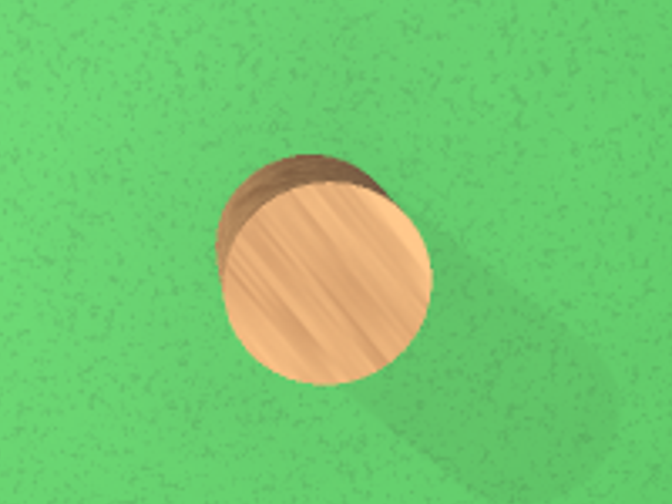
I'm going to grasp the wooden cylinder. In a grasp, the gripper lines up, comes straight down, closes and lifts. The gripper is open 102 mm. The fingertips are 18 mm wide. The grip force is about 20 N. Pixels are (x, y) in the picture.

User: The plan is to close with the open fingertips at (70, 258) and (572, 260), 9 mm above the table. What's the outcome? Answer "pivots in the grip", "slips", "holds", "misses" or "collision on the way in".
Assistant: holds
